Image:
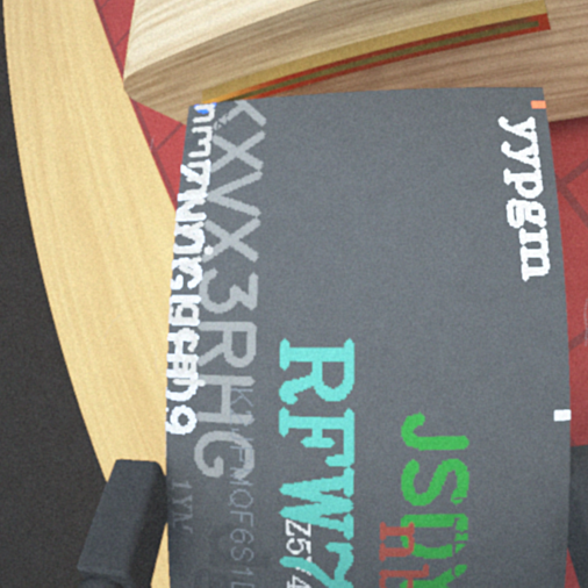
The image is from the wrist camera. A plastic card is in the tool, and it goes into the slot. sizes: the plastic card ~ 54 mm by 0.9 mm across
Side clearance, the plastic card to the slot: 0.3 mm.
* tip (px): [360, 92]
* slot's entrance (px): [359, 63]
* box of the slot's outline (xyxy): [217, 21, 534, 105]
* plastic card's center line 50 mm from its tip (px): [360, 447]
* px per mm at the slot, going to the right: 6.6
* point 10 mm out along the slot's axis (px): [362, 122]
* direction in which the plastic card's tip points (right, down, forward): [0.00, -0.97, 0.23]
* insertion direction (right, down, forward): [-0.04, -0.98, 0.17]
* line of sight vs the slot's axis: 60 degrees
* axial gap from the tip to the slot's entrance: 5 mm
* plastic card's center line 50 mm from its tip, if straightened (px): [375, 444]
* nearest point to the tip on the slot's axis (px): [360, 92]
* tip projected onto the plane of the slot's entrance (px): [359, 62]
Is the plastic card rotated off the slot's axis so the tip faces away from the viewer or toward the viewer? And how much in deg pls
away, 3 degrees
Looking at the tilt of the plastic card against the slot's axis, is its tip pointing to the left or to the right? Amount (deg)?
right, 2 degrees
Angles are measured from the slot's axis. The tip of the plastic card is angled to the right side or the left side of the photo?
It is angled to the right side.
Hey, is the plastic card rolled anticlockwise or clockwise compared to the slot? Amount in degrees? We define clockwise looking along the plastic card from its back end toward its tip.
clockwise, 19 degrees
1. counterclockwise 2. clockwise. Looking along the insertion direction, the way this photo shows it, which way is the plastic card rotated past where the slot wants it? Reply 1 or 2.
2
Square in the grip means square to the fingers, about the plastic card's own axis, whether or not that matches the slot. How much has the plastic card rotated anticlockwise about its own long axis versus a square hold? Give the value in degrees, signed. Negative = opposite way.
6
